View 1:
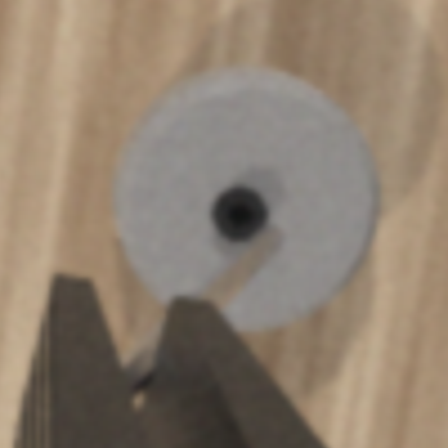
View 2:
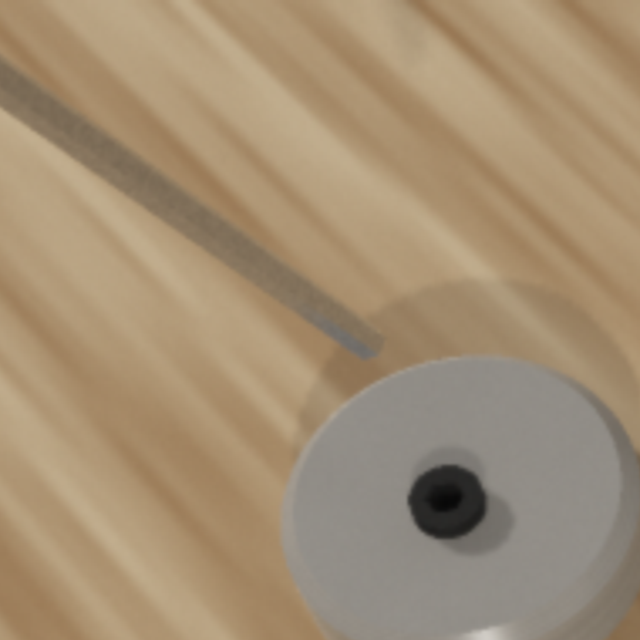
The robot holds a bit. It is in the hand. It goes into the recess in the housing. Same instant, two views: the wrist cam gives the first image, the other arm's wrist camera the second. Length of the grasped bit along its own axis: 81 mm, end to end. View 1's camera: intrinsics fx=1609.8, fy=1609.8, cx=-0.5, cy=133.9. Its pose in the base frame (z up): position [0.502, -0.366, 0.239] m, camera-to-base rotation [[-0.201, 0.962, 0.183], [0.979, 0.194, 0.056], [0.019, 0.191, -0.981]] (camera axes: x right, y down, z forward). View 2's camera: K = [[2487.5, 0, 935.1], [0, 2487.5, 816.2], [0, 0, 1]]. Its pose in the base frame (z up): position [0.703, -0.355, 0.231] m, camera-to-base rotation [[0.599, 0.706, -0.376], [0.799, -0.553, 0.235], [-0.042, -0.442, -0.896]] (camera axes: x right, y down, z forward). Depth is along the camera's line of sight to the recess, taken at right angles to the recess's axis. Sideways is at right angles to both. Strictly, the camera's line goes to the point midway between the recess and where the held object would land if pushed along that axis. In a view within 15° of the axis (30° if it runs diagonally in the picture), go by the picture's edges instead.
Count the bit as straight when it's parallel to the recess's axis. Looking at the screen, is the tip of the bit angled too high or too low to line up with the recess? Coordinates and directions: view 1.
Too low
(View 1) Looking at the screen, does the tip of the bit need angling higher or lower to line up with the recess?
Higher
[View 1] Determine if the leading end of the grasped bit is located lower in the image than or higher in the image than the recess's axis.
Higher
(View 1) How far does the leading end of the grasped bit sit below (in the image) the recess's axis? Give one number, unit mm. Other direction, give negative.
-3
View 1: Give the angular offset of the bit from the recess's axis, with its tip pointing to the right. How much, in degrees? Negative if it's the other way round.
21
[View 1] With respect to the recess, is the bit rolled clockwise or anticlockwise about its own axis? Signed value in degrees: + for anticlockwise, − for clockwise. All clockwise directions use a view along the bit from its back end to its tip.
0
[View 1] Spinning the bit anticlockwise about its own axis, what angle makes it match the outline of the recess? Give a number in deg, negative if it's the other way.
0
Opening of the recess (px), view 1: (241, 216)
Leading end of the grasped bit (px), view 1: (272, 237)
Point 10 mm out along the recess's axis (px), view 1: (253, 233)
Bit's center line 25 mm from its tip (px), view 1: (232, 275)
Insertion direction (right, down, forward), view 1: [-0.02, -0.19, 0.98]
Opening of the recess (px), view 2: (445, 496)
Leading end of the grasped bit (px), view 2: (370, 344)
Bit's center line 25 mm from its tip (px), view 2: (220, 237)
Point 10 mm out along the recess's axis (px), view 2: (423, 441)
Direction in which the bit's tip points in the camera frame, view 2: [0.32, 0.20, 0.92]
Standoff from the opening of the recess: 24 mm
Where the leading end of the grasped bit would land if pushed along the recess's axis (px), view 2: (425, 480)
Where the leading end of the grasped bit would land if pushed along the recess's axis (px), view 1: (241, 195)
